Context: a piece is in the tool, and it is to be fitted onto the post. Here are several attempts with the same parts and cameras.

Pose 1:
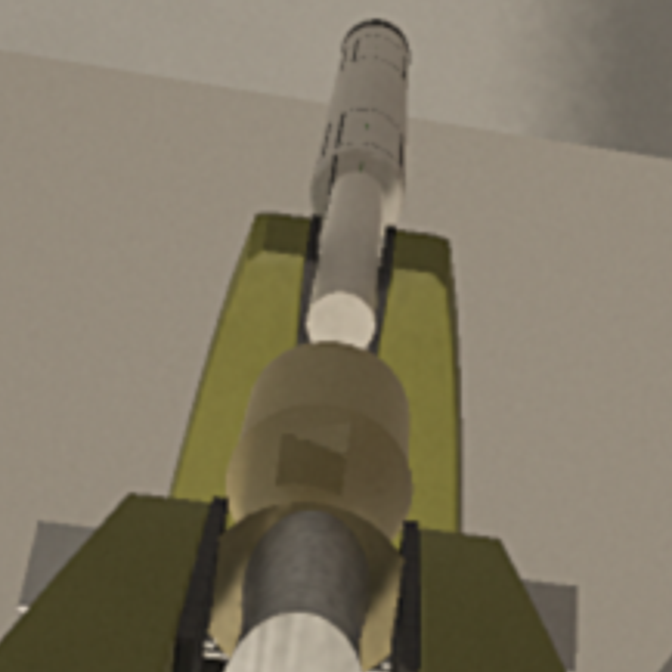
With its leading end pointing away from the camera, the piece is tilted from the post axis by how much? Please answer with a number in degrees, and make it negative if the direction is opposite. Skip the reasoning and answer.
0.0
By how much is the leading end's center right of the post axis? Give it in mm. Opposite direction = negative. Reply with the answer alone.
0
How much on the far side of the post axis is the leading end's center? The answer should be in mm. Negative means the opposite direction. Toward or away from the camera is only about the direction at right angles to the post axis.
0
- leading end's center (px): (329, 414)
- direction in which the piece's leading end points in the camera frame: [-0.01, -0.40, 0.92]
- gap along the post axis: 25 mm

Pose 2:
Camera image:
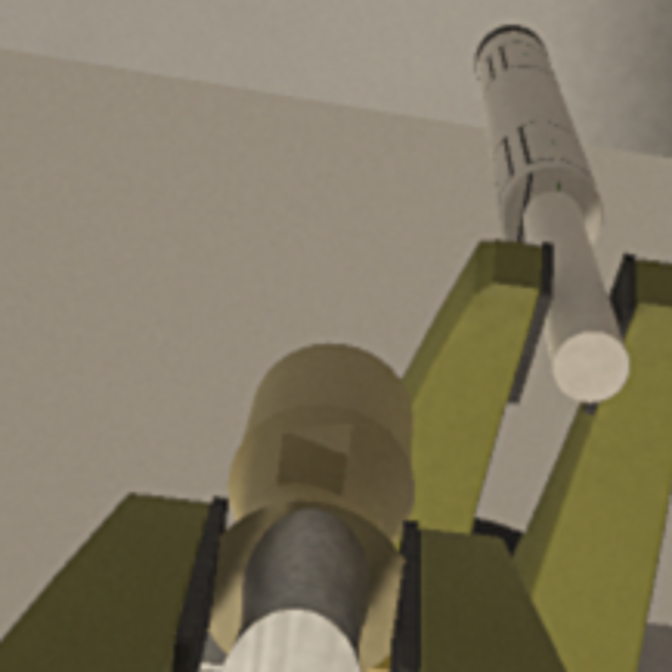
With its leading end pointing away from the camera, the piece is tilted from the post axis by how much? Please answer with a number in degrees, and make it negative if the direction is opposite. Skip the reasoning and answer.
+0.3
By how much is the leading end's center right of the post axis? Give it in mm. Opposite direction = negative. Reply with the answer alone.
-26
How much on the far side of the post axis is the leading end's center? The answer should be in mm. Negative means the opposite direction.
+2
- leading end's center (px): (332, 417)
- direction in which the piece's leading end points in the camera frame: [0.00, -0.39, 0.92]
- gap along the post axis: 5 mm

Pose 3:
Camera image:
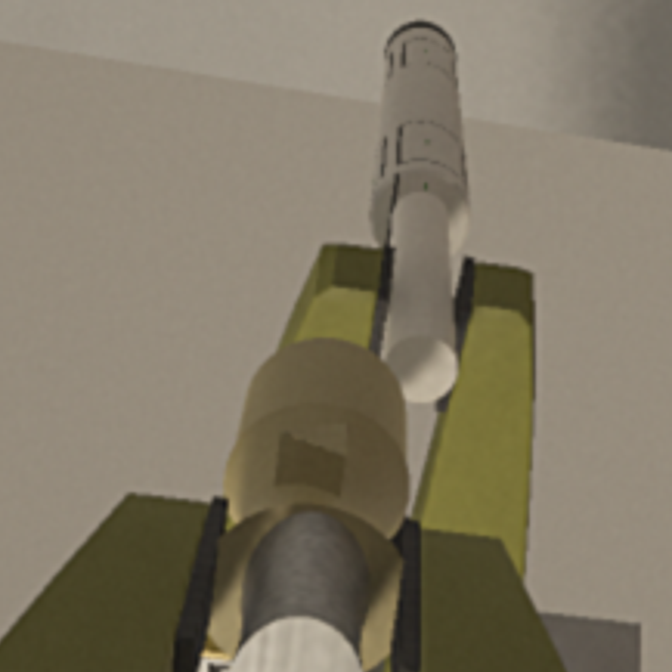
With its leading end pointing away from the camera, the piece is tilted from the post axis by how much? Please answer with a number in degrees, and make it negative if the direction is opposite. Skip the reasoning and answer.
-0.2
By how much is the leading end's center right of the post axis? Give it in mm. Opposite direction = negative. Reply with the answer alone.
-9
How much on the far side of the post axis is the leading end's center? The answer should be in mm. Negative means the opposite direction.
+1
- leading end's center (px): (325, 411)
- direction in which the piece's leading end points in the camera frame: [-0.02, -0.41, 0.91]
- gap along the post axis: 9 mm

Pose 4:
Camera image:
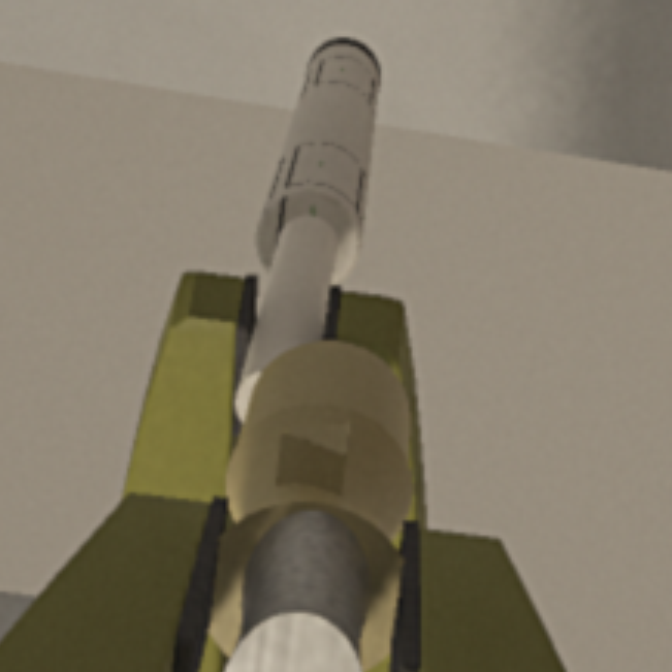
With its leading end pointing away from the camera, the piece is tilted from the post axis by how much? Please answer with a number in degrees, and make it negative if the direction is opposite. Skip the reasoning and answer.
0.0
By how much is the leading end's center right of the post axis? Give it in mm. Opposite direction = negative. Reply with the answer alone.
+6
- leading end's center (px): (329, 414)
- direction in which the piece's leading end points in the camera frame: [-0.01, -0.40, 0.92]
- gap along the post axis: 1 mm

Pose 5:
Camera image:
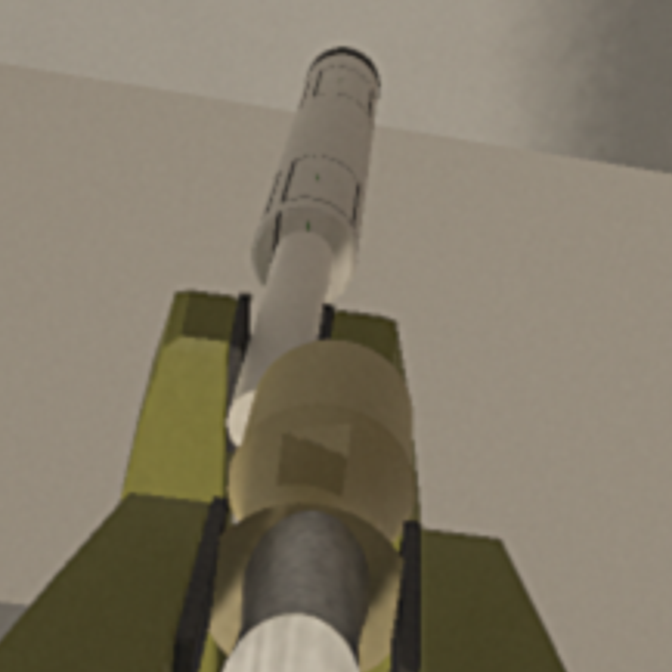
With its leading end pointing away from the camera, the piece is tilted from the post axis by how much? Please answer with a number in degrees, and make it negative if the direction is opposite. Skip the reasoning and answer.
-0.2
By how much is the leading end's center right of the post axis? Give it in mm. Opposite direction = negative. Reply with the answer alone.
+6
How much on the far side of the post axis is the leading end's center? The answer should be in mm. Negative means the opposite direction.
-3
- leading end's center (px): (332, 413)
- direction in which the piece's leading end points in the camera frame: [0.00, -0.40, 0.92]
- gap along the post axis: 0 mm
